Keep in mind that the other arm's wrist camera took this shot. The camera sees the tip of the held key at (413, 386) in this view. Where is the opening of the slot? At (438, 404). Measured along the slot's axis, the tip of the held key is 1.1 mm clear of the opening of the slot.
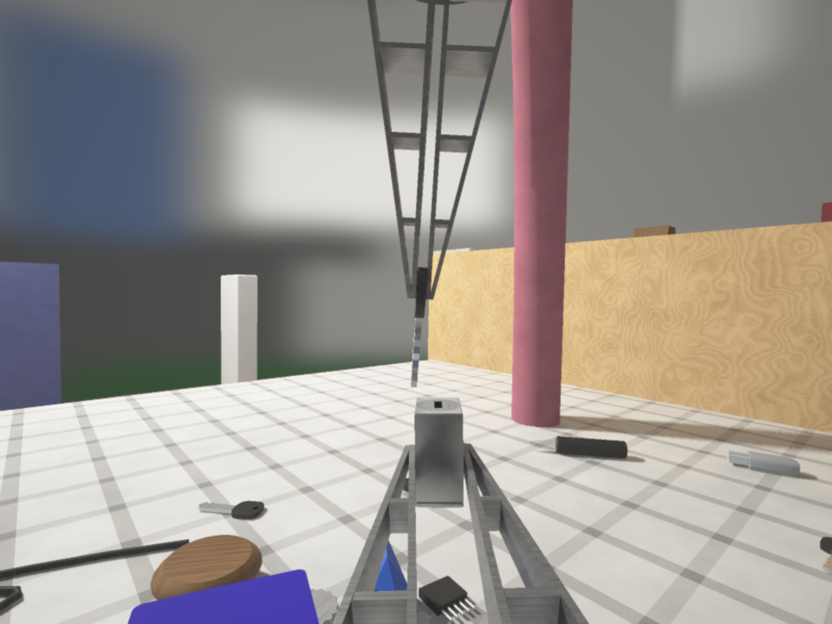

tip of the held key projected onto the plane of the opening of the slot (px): (413, 389)

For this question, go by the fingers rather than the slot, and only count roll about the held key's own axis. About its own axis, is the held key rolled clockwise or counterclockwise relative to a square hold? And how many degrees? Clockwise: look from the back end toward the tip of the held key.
3° counterclockwise
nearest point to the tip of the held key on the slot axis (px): (438, 401)

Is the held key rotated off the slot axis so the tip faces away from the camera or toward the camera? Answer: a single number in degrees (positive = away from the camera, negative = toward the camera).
0

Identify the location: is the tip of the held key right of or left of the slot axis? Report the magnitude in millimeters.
8.5 mm left

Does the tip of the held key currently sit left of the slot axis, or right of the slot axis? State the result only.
left

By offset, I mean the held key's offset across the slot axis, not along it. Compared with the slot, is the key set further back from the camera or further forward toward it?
Further back
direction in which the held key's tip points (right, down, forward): [-0.08, 1.00, 0.05]

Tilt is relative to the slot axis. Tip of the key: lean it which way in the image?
Right

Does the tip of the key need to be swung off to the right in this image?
Yes.
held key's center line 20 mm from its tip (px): (417, 333)
